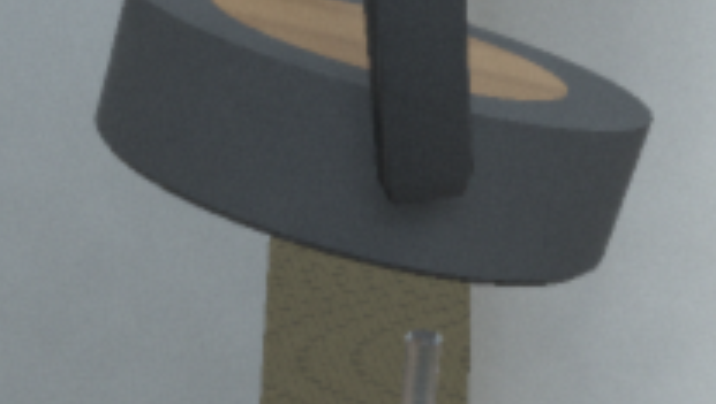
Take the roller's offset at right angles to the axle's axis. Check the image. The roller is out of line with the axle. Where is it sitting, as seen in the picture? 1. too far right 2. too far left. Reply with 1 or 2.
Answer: 2

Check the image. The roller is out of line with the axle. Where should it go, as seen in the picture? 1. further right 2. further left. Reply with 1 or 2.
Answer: 1

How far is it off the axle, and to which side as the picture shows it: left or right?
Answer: 8.2 mm to the left

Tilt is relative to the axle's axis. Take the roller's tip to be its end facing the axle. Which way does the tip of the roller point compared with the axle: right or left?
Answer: Left

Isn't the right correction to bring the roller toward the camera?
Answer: Yes

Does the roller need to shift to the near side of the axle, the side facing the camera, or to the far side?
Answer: near

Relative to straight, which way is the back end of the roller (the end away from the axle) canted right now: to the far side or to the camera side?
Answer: Far side
